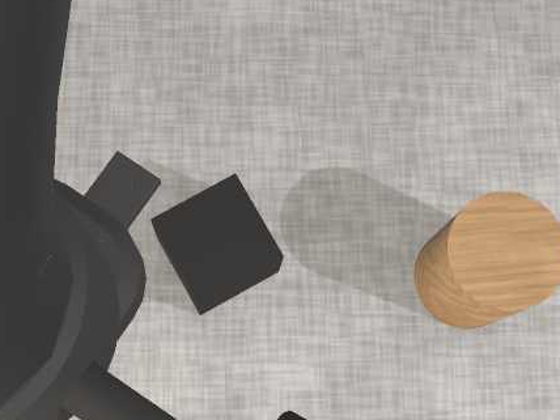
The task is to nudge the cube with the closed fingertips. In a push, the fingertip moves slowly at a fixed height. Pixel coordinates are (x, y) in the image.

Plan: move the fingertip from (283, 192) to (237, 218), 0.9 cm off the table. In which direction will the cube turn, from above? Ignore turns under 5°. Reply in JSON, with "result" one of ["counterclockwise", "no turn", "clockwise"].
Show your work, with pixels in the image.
In the image, it goes mostly left.
The center of mass is at (217, 246). Projected to the push's height, it's at (217, 251).
The push's line passes above the center of mass.
Pushing left, above the center of mass, turns it counterclockwise.
Answer: {"result": "counterclockwise"}
